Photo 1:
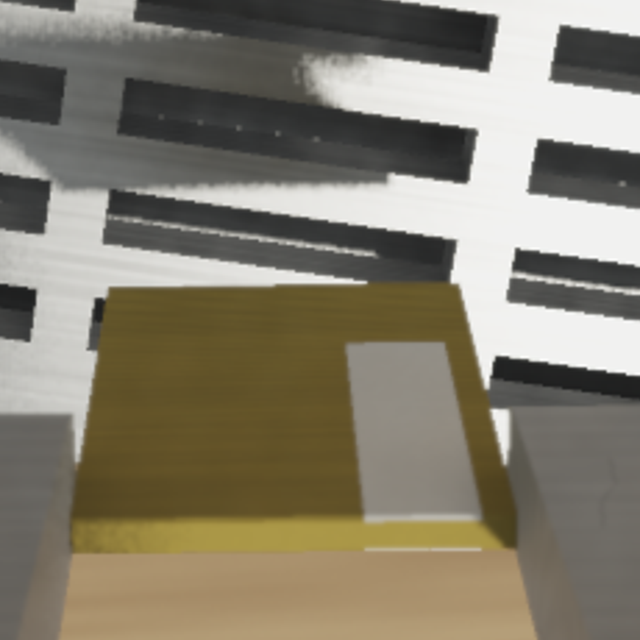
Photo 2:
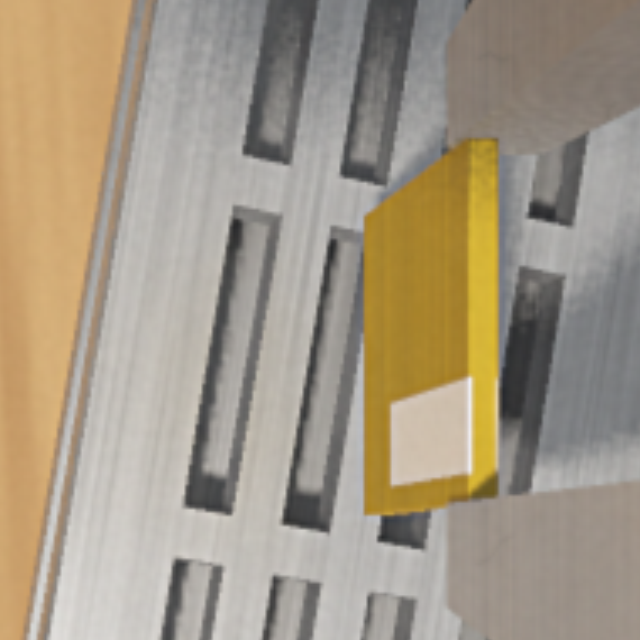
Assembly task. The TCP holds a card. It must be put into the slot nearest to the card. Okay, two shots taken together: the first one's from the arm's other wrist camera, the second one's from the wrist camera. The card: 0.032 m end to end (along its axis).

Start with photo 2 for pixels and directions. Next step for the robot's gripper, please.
Twist the card 10 deg clockwise, as seen from its rear end. Then push it straight in.
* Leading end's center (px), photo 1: x=283, y=297
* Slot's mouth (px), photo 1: x=279, y=241
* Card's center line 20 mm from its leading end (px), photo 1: x=288, y=432
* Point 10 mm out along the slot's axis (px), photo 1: x=281, y=290
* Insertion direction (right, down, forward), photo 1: [0.02, -0.25, 0.97]
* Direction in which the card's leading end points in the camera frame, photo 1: [0.02, -0.29, 0.96]
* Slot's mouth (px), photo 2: x=330, y=379
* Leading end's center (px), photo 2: x=375, y=366
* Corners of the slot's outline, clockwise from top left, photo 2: x=330, y=224, x=379, y=235, x=329, y=533, x=280, y=524
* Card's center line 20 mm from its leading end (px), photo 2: x=438, y=339
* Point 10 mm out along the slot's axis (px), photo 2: x=359, y=368
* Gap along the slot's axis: 12.9 mm
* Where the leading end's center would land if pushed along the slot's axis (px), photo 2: x=337, y=380
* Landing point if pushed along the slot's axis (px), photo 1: x=280, y=233
